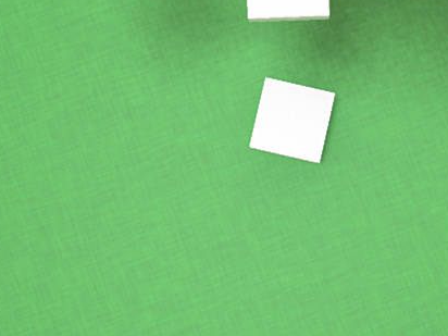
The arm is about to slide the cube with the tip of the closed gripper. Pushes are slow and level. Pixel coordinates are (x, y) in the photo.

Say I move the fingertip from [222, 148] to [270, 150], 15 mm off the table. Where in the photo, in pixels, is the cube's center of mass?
[292, 122]

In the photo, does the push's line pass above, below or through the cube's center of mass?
Below it

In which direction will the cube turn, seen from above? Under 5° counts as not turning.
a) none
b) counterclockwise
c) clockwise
b
